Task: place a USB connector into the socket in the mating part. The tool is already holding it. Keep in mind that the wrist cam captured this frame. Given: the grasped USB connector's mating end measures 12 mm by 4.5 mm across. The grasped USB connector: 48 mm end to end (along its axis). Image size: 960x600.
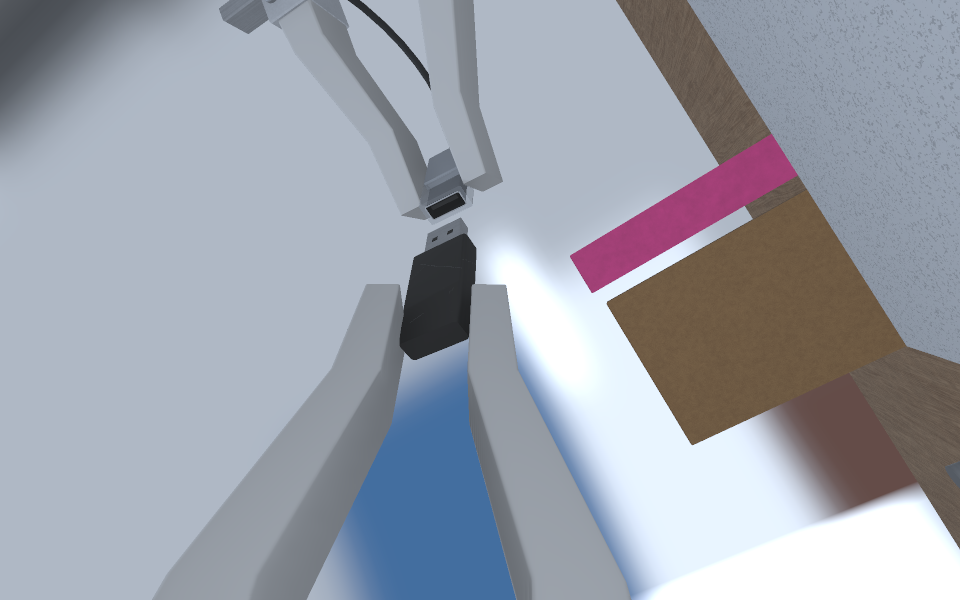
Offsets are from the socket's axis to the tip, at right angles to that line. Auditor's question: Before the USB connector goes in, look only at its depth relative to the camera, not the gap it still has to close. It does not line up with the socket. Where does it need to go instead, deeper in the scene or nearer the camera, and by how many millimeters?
Nearer the camera, 0.7 mm
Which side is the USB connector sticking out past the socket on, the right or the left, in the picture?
right
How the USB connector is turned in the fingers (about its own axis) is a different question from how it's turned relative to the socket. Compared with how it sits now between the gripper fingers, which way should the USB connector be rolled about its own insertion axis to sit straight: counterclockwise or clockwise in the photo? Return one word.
clockwise
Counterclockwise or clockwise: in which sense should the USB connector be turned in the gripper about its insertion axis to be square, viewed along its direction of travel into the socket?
Clockwise
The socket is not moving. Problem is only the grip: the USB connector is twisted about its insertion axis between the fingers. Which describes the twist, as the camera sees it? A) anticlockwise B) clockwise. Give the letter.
A
